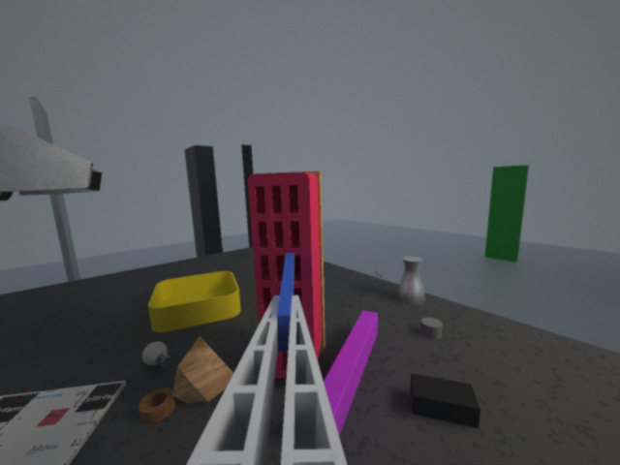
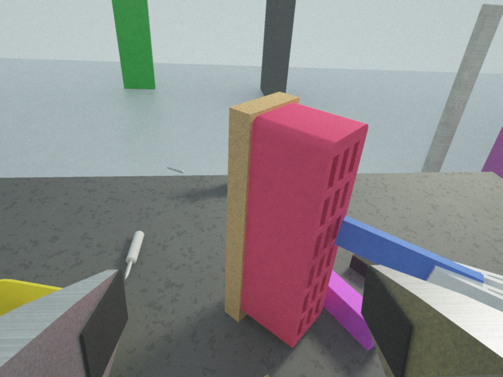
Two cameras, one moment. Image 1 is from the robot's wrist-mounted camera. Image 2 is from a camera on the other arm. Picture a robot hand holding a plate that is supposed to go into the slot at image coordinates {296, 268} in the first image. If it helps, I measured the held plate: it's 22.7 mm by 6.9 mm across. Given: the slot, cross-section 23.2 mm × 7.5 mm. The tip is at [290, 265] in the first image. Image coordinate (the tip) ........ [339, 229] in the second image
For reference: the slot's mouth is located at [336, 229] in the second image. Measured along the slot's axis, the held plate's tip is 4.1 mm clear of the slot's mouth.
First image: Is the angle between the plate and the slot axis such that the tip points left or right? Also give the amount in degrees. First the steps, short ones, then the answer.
Tip at [290, 265]
50 mm back along its center line: [287, 294]
If it were straight, that would be at [274, 288]
The difference has a component of 12.8 px right
At about 1.45 px/mm, that's 12.8 / 1.45 = 8.8 mm
Its rear end leans asin(8.8 / 50) = 10° that way, so its tip points left
Answer: Left, 10°
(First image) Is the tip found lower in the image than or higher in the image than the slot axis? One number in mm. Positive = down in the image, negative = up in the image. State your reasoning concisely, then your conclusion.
Tip at [290, 265], slot at [296, 268]
Gap along the axis ≈ 4.1 mm
Pushed straight in, it lands at [291, 263]
Its miss has a component of 4.3 px up in the image
Scale that way ≈ 1.1 px/mm
Offset = 4.3 / 1.1 = 3.9 mm
Answer: -3.9
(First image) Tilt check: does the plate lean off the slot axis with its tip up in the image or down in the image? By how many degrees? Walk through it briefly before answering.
Tip at [290, 265]
50 mm back along its center line: [287, 294]
If it were straight, that would be at [274, 288]
The difference has a component of 6.0 px down in the image
At about 1.4 px/mm, that's 6.0 / 1.4 = 4.3 mm
Its rear end leans asin(4.3 / 50) = 5° that way, so its tip points up in the image
Answer: Up, 5°
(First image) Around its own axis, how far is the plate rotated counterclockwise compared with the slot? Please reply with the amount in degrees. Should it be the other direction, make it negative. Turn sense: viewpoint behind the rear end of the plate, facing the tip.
-3
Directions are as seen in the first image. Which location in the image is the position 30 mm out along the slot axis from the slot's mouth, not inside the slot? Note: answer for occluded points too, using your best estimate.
[288, 281]
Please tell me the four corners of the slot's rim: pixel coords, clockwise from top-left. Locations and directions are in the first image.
[291, 255], [300, 255], [301, 281], [292, 281]
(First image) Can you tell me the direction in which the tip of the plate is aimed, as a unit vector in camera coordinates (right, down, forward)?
[-0.04, -0.27, 0.96]
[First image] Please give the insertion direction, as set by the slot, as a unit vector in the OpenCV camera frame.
[0.14, -0.19, 0.97]
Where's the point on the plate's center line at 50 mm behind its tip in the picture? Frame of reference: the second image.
[408, 260]
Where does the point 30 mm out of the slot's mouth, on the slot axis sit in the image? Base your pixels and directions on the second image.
[374, 247]
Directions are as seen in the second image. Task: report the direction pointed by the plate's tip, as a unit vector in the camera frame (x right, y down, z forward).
[-0.86, -0.38, 0.35]
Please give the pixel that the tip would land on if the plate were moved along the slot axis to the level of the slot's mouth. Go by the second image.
[334, 227]
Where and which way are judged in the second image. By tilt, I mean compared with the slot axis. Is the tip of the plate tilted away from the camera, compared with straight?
No
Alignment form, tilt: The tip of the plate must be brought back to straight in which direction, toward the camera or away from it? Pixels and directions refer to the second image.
The tip must be brought back 11° away from the camera.
